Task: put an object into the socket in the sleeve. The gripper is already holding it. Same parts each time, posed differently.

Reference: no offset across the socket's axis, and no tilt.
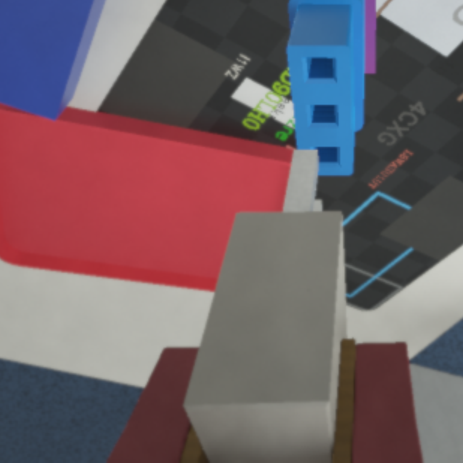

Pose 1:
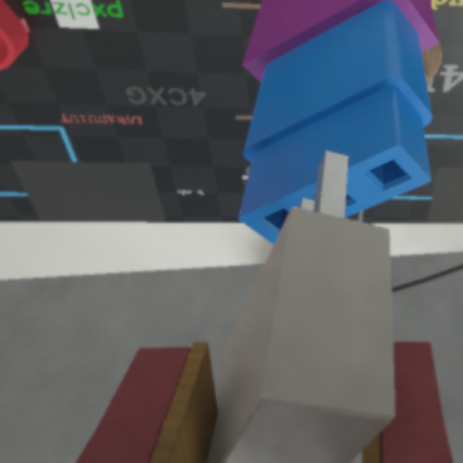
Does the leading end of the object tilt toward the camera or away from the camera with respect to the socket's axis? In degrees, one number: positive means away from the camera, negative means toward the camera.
+2

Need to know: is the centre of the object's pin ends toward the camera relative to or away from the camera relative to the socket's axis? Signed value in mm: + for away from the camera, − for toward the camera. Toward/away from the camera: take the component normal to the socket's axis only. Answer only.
-5.4

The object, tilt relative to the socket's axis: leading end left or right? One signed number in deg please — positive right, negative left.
+2

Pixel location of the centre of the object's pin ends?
(310, 207)

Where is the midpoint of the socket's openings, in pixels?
(332, 199)

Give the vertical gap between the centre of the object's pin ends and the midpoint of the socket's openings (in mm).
5.3 mm

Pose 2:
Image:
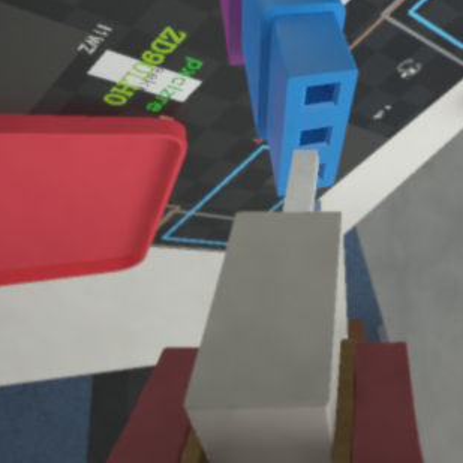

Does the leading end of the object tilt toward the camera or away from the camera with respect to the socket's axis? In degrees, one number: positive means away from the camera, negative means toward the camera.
+12

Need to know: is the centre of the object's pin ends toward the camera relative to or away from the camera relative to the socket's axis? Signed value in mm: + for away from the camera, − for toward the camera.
+1.1

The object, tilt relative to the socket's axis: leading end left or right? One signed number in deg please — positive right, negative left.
+17

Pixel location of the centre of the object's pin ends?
(311, 207)

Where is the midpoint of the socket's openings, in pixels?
(314, 139)

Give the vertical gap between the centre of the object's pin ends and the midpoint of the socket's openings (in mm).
12.0 mm

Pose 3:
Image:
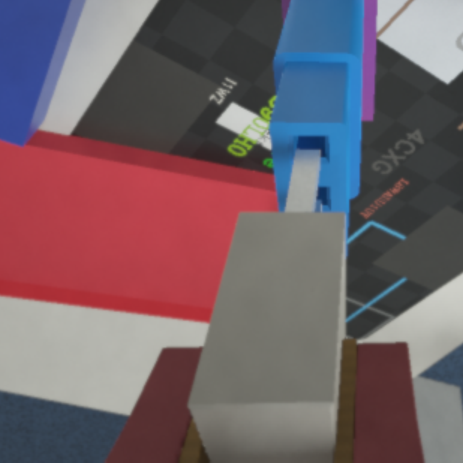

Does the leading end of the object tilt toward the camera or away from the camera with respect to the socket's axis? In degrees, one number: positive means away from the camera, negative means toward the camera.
0

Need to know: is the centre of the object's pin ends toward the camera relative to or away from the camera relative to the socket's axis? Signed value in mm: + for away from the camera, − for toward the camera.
-0.1

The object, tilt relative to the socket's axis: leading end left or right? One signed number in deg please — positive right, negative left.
0

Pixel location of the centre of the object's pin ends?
(311, 207)

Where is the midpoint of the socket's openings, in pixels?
(311, 199)

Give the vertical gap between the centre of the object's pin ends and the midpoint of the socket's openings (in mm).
1.6 mm

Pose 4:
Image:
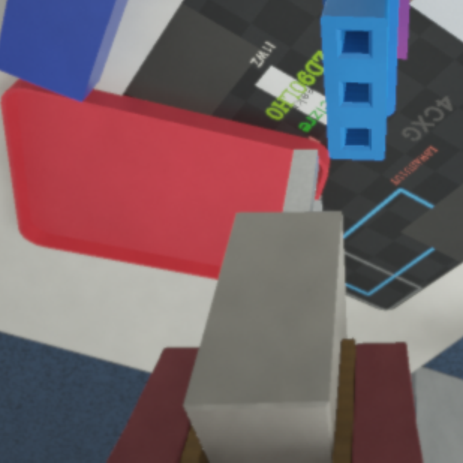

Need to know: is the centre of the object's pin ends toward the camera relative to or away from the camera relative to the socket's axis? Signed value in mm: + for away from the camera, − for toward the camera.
+8.9

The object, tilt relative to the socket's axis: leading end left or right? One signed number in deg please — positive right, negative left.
-3

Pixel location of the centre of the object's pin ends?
(311, 207)

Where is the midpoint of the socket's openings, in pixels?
(355, 95)

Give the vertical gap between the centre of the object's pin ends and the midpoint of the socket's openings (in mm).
19.4 mm

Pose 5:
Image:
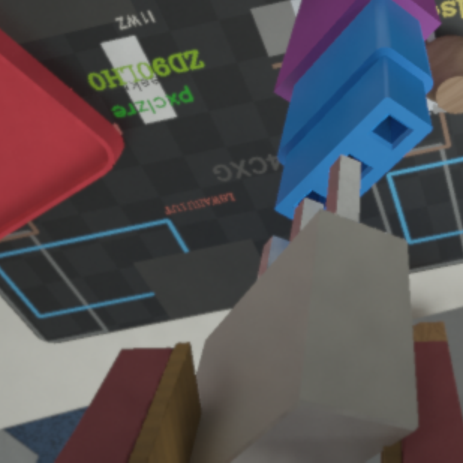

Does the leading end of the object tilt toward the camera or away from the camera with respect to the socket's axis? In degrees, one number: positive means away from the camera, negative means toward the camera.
-6

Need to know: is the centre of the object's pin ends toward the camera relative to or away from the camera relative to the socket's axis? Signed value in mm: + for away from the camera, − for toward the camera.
-3.6

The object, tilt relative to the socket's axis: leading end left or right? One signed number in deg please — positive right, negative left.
0

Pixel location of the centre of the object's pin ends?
(309, 207)

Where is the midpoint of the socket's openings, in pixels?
(350, 170)

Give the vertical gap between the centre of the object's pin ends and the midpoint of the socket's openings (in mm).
13.1 mm

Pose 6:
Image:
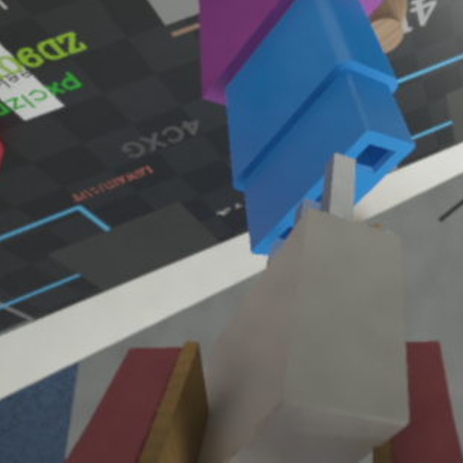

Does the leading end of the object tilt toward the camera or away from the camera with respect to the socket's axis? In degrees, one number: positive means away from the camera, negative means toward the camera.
+7

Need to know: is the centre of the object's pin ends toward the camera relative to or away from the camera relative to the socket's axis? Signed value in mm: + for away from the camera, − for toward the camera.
-5.3

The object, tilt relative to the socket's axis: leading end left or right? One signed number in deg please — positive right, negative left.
+16

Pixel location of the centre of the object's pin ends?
(309, 207)

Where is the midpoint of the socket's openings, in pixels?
(331, 200)

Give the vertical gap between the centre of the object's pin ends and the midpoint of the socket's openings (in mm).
3.1 mm

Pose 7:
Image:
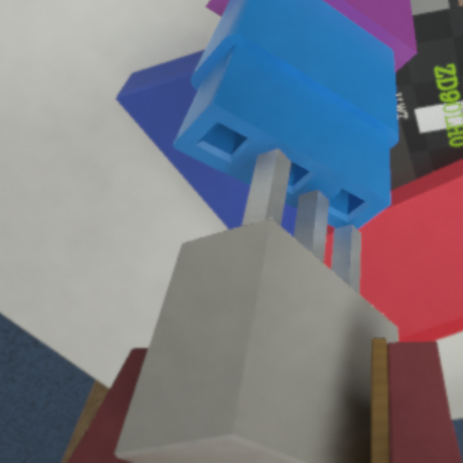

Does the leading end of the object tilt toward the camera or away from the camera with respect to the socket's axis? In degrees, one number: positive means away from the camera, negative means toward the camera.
-6

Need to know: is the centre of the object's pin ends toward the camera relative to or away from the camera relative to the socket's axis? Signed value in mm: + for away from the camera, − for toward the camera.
+2.7

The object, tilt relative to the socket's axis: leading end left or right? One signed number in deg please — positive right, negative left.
-1

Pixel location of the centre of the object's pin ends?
(314, 197)

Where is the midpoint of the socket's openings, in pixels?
(288, 176)

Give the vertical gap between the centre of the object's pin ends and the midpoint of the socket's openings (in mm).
1.5 mm
